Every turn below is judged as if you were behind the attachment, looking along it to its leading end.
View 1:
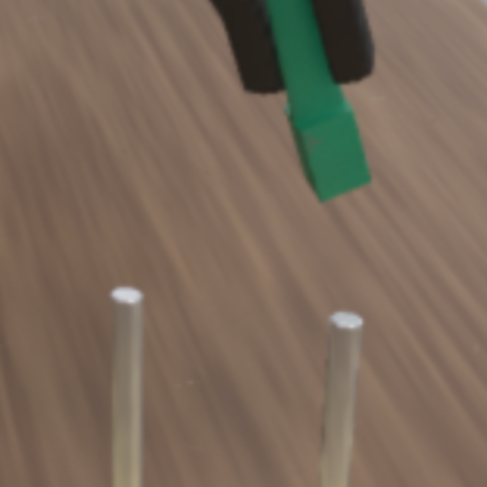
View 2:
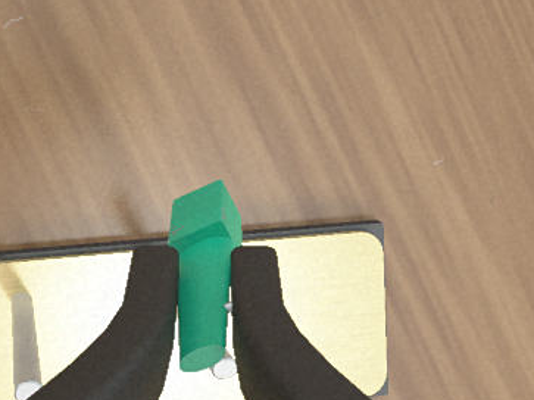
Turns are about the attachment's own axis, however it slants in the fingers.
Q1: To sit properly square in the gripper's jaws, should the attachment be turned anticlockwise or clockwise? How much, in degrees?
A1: clockwise, 26 degrees
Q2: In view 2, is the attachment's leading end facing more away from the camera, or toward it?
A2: away
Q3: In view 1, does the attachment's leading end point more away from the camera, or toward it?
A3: away
